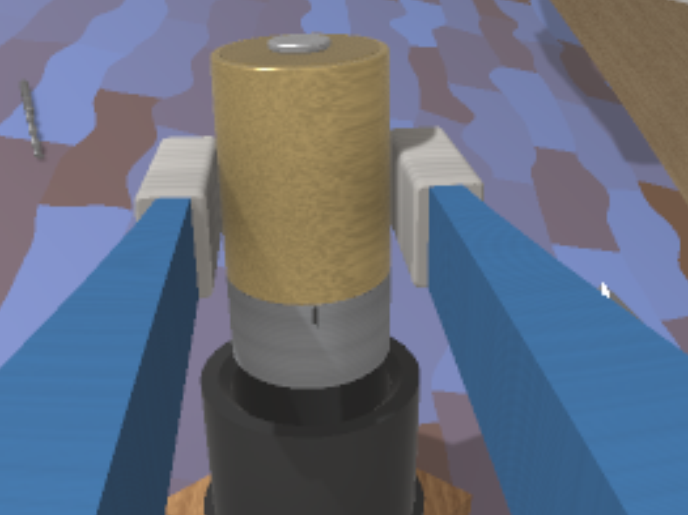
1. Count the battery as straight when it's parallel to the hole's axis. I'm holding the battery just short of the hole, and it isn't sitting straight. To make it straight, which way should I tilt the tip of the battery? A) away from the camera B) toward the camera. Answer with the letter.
B

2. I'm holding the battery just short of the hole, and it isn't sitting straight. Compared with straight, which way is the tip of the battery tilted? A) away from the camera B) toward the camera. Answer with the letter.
A

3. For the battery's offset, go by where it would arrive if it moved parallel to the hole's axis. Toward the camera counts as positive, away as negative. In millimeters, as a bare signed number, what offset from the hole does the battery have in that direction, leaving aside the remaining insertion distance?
5.5

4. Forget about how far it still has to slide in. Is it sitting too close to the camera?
Yes
